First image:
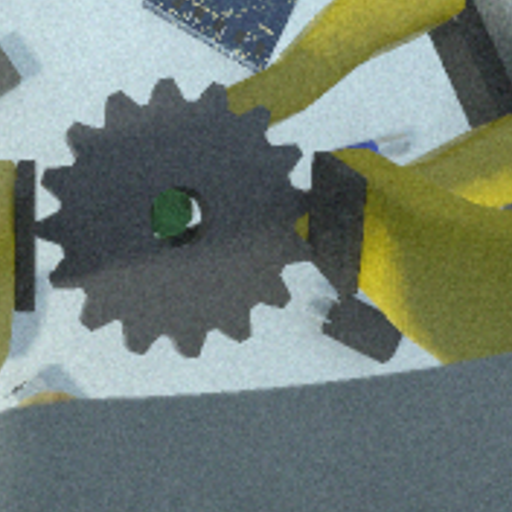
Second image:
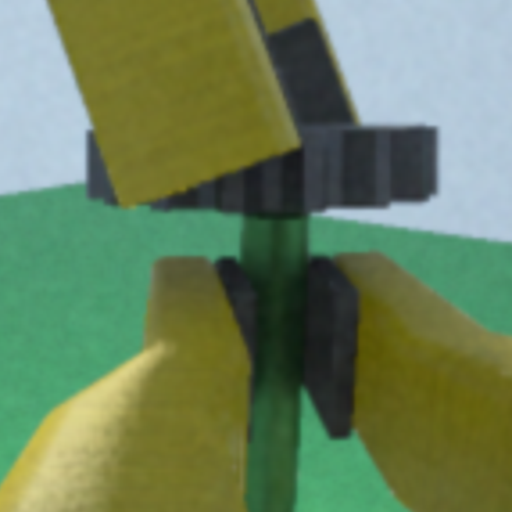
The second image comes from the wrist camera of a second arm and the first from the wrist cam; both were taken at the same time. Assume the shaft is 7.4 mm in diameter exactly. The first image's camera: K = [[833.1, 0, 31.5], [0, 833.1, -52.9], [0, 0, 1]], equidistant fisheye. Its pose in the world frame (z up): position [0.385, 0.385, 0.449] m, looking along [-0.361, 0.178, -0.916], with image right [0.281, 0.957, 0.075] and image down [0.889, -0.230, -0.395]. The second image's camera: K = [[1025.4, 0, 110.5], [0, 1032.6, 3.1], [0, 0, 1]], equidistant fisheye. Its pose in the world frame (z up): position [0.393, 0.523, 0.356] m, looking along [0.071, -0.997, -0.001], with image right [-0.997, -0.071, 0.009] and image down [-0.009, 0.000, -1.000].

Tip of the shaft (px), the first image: [169, 209]
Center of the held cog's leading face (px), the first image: [171, 219]
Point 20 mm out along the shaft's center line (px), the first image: [194, 196]
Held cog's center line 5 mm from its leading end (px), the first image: [177, 217]
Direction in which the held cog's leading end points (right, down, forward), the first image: [0.02, 0.36, 0.93]
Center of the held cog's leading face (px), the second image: [262, 196]
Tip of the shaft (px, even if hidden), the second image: [276, 202]
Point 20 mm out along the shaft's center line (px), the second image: [279, 14]
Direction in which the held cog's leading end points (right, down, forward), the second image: [0.00, 0.99, -0.10]
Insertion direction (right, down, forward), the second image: [-0.02, 1.00, -0.09]
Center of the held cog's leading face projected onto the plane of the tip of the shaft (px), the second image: [262, 201]
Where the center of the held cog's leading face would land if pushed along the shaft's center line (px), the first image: [171, 219]
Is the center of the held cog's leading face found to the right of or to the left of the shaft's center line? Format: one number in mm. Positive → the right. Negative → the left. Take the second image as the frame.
-1
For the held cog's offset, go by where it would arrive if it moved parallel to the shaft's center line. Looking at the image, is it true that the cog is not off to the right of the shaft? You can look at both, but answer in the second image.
Yes
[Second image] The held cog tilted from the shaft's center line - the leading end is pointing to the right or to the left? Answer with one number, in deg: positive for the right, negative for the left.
1
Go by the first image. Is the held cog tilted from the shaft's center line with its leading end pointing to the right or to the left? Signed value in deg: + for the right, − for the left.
0
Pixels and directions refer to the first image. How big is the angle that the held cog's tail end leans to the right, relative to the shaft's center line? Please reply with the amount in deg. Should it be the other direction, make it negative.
0
